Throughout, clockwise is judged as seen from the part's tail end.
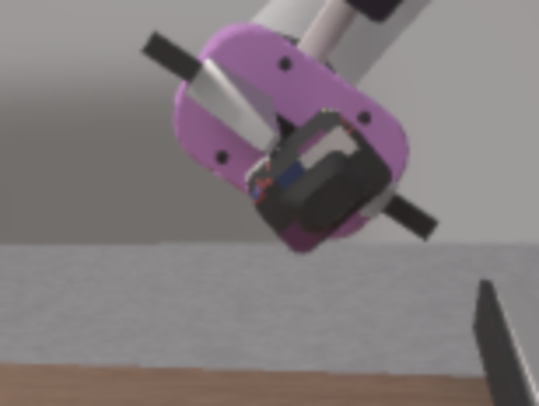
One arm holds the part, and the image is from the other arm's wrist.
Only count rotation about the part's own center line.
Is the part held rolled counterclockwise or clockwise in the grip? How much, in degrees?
Counterclockwise, 15 degrees
